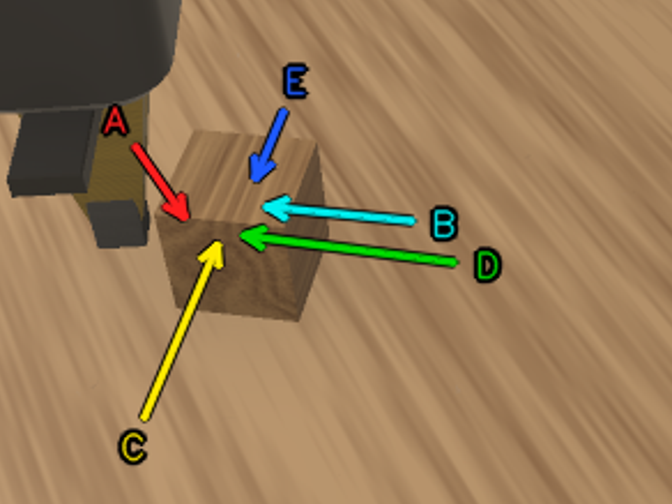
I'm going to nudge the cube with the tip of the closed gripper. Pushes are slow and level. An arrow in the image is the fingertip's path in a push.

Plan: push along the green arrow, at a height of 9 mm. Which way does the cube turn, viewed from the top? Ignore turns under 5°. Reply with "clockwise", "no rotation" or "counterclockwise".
counterclockwise
